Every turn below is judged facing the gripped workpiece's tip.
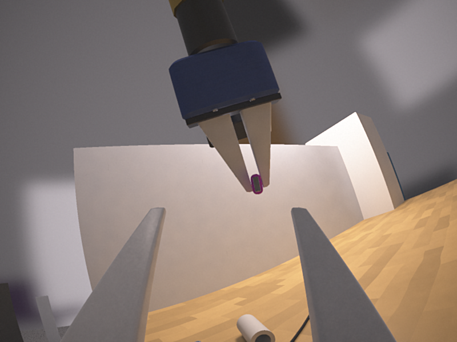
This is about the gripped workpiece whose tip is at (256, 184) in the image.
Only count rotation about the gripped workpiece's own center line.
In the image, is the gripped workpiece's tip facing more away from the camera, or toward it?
Toward
